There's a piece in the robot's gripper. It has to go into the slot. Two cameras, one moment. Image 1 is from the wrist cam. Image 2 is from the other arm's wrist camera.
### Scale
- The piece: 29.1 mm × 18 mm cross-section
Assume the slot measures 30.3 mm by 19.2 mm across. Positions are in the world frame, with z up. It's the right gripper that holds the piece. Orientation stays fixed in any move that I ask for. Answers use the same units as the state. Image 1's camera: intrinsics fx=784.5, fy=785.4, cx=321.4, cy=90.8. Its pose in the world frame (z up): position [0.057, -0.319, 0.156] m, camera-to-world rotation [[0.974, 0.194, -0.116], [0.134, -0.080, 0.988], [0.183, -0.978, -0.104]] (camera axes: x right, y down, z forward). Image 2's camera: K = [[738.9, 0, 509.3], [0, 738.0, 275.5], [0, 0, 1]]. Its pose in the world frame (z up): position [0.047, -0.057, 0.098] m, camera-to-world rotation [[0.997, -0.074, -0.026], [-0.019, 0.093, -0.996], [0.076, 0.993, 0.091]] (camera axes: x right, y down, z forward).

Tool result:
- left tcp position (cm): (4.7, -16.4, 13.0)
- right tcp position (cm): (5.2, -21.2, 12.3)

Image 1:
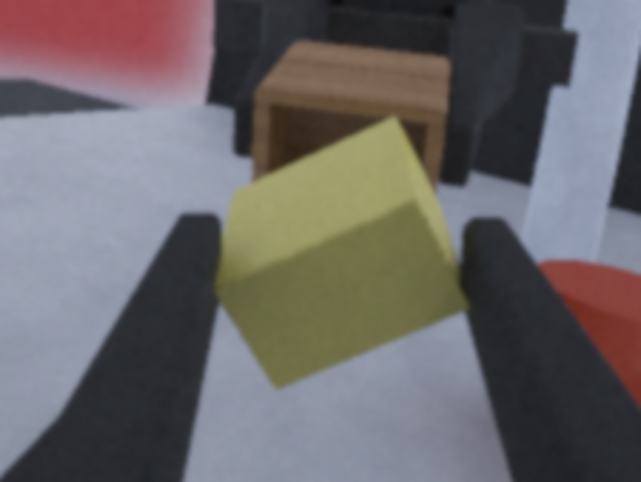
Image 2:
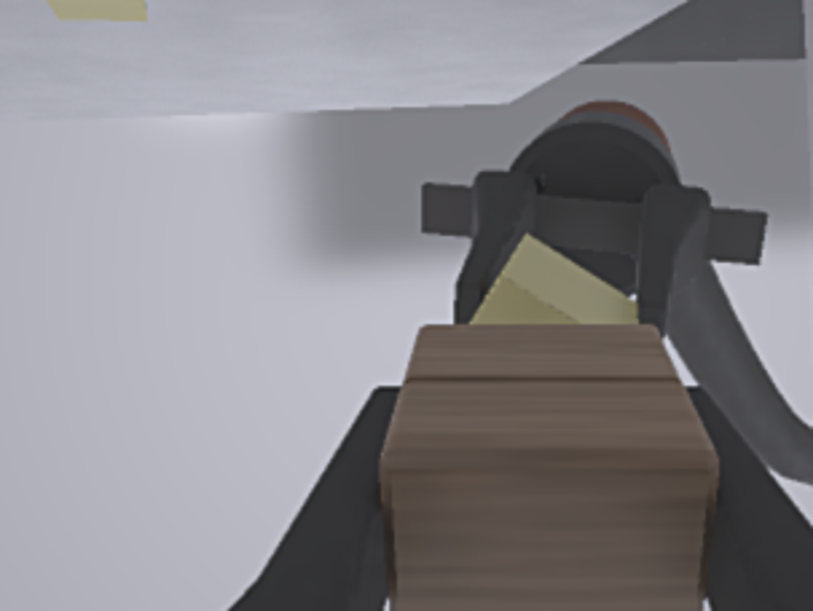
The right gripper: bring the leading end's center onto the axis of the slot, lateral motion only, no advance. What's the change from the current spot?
(-0.2, 0.1, -0.3)

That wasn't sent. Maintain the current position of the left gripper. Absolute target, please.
(4.7, -16.4, 13.0)
